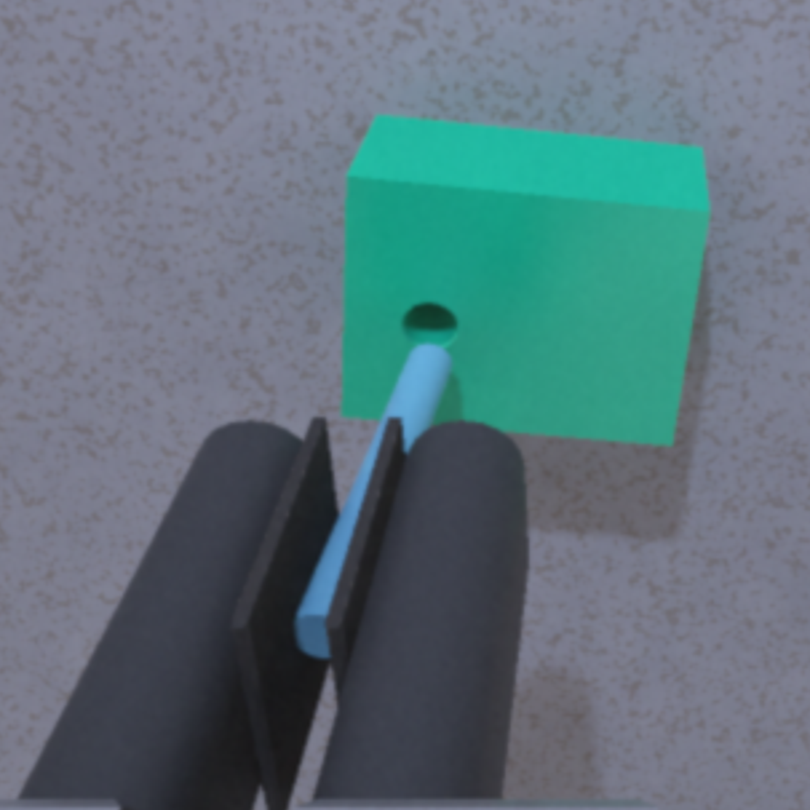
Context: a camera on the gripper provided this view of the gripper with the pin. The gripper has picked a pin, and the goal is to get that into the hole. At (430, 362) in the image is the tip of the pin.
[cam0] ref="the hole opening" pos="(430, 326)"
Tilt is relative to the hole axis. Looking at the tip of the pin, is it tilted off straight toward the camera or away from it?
Toward

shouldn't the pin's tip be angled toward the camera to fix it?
no

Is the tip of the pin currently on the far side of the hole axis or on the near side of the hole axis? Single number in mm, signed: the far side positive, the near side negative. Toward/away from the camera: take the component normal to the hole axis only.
2.7

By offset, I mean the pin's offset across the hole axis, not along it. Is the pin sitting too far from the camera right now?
Yes
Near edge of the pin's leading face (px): (435, 345)
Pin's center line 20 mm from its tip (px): (367, 519)
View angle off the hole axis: 39.6°
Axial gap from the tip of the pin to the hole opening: 2.1 mm
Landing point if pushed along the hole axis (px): (434, 348)
